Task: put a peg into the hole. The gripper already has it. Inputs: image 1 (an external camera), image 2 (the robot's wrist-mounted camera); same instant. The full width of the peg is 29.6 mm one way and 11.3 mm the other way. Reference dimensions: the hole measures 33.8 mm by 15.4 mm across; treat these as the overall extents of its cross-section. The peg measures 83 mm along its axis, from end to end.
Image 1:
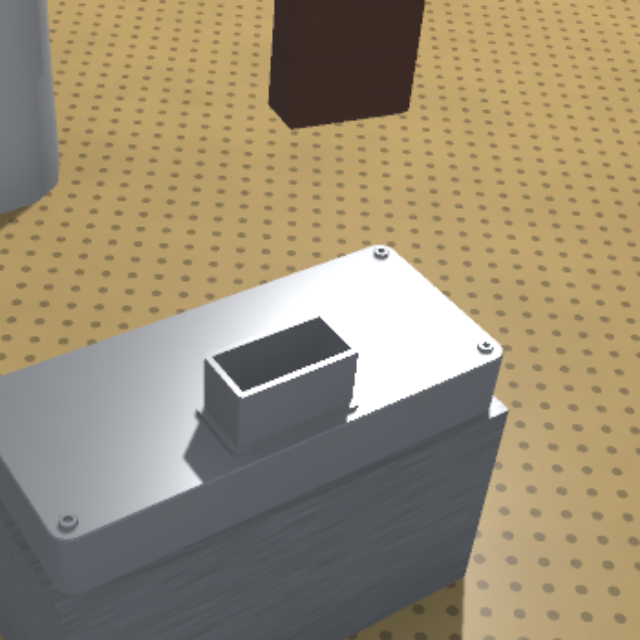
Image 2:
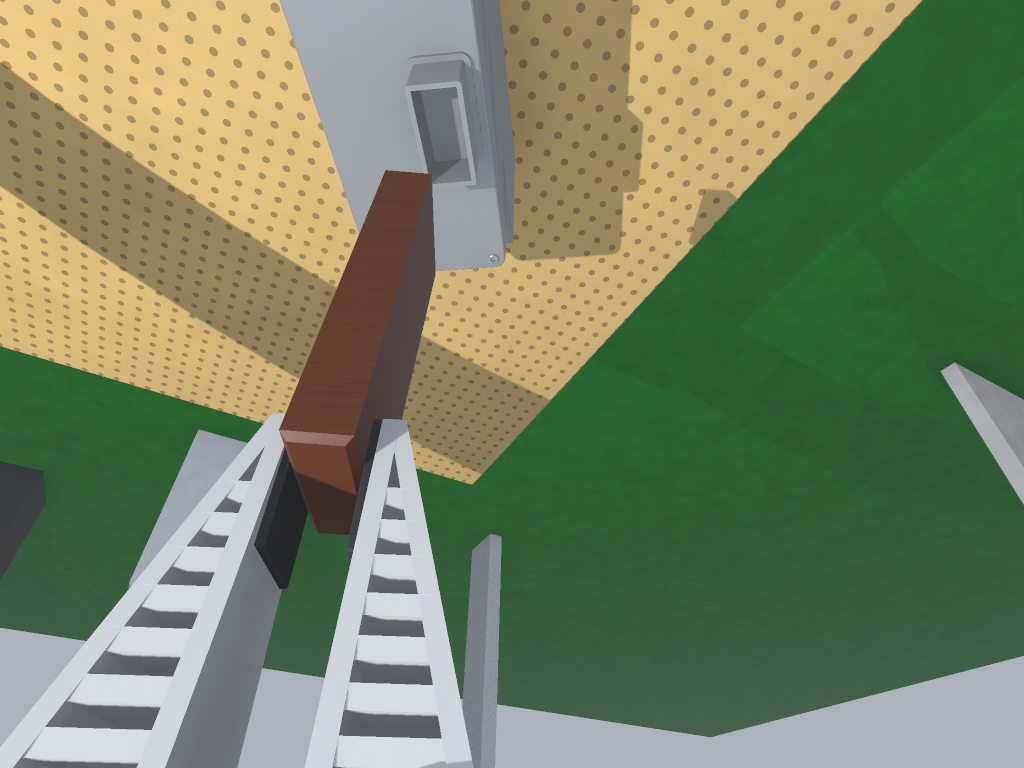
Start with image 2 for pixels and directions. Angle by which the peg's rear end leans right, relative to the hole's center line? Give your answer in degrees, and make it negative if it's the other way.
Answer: -3

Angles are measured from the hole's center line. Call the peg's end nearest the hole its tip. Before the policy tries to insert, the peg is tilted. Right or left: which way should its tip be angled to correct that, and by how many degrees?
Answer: Left, 3 degrees

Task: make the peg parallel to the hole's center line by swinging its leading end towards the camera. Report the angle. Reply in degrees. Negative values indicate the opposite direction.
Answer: 1

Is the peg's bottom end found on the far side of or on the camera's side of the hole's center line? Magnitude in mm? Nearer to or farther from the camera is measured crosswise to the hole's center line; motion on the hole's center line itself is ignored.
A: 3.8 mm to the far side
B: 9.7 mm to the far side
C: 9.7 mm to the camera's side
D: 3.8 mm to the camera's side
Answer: C

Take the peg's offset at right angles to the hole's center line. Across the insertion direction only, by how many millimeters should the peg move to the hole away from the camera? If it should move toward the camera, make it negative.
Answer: +9.7 mm

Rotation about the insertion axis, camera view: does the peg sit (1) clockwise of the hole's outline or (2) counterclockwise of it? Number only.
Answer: 1

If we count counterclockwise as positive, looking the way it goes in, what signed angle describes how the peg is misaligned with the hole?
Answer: -9°
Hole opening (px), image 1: [282, 352]
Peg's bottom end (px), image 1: [338, 112]
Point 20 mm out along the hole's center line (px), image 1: [286, 292]
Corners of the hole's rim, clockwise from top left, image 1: [211, 356], [319, 316], [352, 349], [242, 392]
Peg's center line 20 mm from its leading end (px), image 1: [347, 25]
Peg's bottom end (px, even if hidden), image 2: [413, 222]
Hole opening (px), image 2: [442, 138]
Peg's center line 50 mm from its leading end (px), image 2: [372, 354]
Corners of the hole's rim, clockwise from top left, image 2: [410, 91], [456, 86], [471, 180], [430, 184]
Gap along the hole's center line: 67.3 mm
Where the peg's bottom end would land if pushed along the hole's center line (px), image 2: [438, 108]
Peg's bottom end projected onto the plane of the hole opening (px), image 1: [316, 340]

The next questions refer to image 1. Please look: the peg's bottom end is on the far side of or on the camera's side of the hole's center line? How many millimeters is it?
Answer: Far side, 5.9 mm
